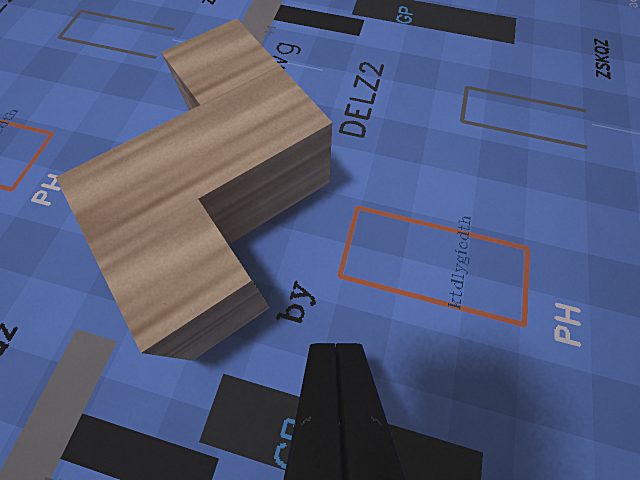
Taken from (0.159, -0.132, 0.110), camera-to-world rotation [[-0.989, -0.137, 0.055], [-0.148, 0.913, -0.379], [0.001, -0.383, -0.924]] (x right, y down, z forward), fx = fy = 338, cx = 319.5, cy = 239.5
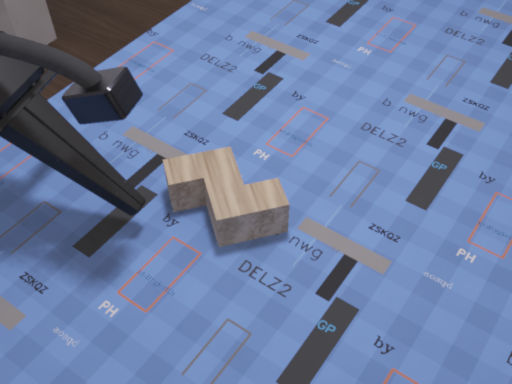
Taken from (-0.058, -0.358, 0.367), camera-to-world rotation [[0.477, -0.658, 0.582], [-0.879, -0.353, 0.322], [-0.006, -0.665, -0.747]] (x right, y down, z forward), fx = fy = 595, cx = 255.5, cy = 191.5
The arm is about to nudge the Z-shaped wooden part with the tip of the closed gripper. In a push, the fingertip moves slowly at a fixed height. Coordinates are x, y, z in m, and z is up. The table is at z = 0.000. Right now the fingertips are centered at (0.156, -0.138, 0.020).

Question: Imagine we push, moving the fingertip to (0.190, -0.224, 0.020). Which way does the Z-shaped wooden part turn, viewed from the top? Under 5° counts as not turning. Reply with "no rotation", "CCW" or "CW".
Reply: CCW

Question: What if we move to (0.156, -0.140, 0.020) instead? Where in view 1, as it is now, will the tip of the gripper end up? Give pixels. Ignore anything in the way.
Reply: (334, 350)

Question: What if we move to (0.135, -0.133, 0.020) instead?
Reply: (417, 392)

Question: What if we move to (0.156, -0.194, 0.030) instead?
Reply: (362, 152)
